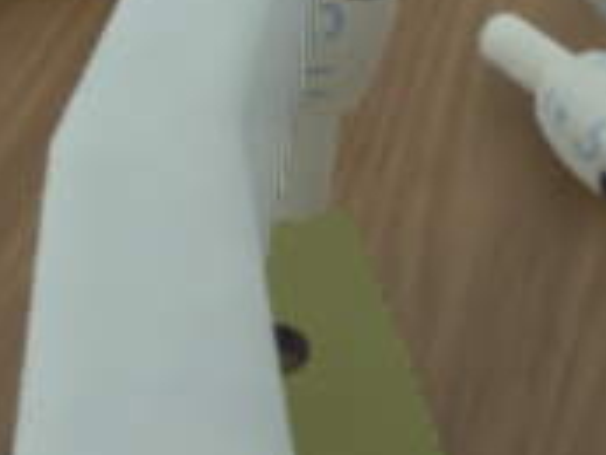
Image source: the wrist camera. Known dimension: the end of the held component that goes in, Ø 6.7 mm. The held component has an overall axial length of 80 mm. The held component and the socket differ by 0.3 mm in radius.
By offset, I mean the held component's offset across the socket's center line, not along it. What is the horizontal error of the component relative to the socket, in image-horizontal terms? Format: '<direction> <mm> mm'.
right 2.3 mm
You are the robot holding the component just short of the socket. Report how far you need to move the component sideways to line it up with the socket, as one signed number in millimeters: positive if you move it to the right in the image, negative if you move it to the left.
-2.3 mm
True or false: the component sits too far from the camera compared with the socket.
True
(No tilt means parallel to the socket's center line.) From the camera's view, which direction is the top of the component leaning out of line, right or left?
Right
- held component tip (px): [293, 199]
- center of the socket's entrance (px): [272, 349]
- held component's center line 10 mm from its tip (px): [304, 111]
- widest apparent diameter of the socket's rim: 76 px
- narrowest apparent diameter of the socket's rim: 55 px
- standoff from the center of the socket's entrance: 12.1 mm
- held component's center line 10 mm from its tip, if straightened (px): [291, 112]
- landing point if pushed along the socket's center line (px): [295, 300]
